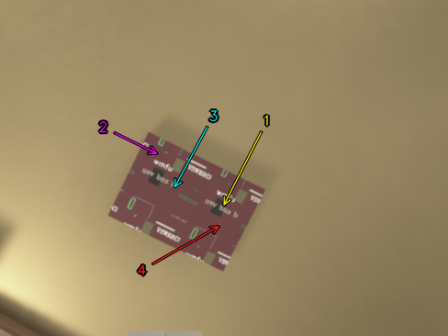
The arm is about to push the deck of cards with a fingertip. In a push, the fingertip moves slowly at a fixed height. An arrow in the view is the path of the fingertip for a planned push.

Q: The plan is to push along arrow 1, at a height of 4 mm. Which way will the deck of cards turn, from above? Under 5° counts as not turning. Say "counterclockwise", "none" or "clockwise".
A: clockwise
